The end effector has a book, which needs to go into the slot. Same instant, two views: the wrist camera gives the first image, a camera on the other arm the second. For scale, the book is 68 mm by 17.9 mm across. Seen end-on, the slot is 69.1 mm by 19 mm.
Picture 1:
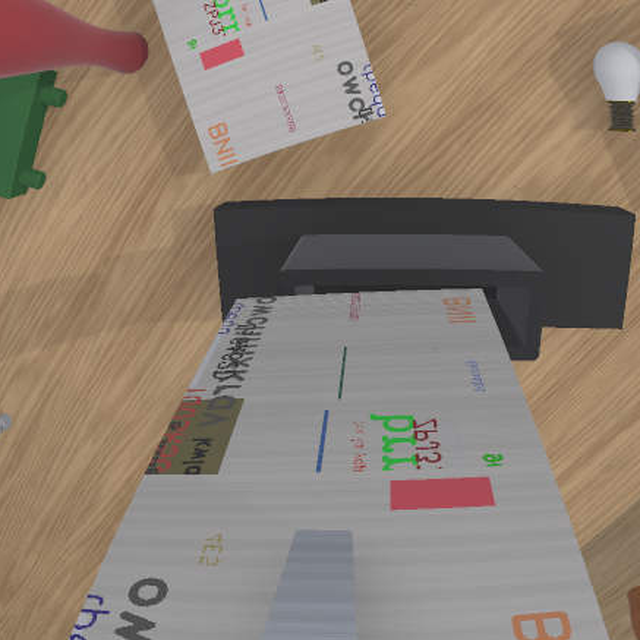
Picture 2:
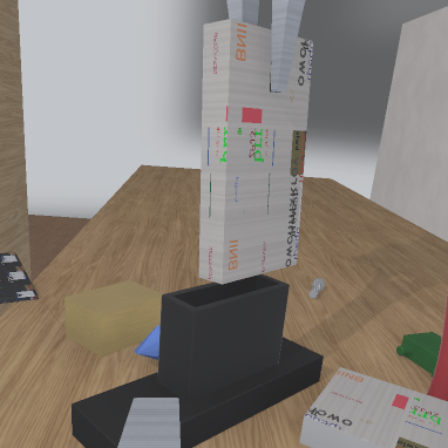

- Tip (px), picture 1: (359, 322)
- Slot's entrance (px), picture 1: (413, 316)
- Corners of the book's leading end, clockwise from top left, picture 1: (236, 298), (481, 288), (480, 346), (245, 355)
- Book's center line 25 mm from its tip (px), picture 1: (356, 363)
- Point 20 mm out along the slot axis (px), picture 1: (417, 340)
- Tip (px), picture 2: (250, 270)
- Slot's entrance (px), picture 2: (229, 289)
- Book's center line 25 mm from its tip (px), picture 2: (252, 228)
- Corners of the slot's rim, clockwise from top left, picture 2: (172, 295), (256, 274), (279, 283), (195, 307)
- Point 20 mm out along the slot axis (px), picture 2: (232, 256)
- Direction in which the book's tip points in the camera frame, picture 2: [-0.02, 0.96, 0.27]
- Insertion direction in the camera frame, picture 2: [-0.07, 0.94, 0.33]
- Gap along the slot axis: 9.2 mm
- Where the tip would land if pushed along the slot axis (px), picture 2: (248, 285)
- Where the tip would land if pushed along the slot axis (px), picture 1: (360, 312)
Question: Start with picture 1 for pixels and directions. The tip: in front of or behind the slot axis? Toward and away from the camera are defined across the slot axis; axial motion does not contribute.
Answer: In front
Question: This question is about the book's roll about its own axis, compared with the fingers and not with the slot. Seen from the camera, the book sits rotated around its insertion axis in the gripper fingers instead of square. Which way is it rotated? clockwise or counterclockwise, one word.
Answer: counterclockwise
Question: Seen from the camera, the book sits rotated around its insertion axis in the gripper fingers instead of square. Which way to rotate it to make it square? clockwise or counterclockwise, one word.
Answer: clockwise
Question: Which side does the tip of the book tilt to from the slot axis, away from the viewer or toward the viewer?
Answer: Toward
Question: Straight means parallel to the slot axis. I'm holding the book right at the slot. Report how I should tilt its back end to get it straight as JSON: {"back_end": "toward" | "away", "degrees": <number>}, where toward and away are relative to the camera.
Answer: {"back_end": "toward", "degrees": 5}
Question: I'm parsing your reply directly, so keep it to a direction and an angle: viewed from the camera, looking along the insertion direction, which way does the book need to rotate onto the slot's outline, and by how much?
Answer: clockwise 2°
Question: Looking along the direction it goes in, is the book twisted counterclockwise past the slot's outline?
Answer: Yes.
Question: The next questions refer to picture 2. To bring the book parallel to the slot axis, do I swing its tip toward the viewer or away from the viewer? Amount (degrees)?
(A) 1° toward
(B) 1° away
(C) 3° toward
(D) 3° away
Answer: D
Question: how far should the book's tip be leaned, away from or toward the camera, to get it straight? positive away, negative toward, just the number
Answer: +3°
